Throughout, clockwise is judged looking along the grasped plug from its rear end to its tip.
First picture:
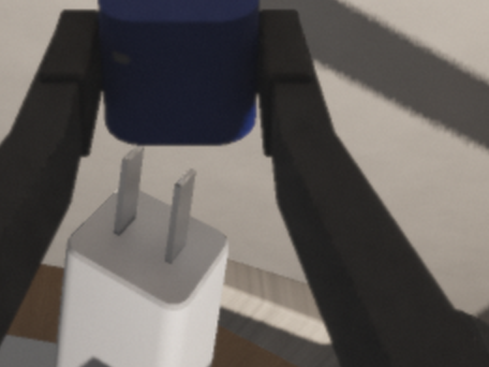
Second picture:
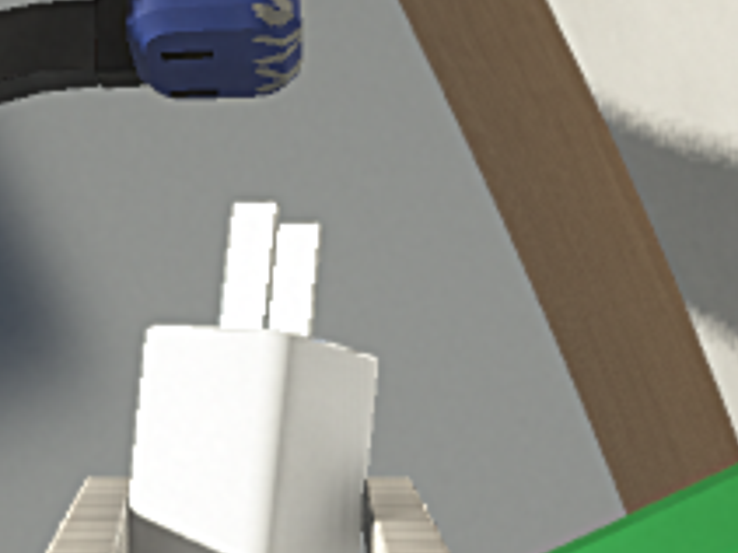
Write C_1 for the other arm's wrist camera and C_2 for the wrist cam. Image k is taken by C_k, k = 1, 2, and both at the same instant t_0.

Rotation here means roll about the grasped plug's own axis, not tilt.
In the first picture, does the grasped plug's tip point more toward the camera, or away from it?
toward
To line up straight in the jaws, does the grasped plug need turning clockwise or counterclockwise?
clockwise
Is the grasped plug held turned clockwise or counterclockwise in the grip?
counterclockwise
